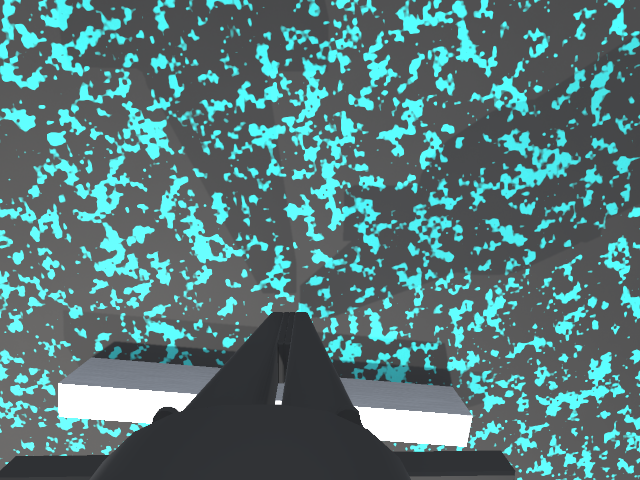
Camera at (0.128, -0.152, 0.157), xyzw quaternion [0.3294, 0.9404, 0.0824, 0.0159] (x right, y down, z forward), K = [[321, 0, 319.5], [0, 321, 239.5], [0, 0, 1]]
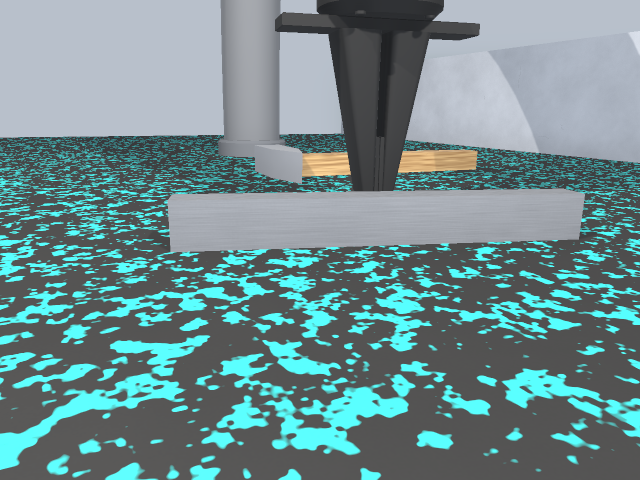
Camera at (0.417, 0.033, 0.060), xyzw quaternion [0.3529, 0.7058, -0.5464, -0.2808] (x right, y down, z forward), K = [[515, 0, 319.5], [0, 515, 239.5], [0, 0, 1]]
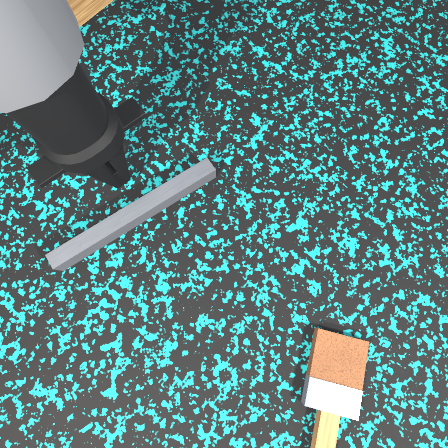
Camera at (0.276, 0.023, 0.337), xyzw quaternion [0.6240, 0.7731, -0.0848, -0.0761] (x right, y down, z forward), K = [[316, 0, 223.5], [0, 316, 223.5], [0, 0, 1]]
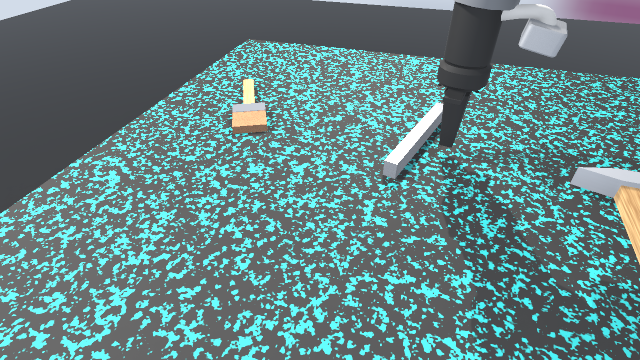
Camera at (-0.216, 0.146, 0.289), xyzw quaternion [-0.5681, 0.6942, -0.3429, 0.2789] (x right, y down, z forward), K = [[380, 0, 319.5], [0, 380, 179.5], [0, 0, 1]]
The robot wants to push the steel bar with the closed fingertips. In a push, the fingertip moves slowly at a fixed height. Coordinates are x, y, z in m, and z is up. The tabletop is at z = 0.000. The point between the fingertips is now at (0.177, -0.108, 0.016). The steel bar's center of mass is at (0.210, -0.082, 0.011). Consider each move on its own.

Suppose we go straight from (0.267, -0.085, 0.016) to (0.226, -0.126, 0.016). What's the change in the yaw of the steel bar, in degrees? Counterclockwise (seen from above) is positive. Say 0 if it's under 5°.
-21

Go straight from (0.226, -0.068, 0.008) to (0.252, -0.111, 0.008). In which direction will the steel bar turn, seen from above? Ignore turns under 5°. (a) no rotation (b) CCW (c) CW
a
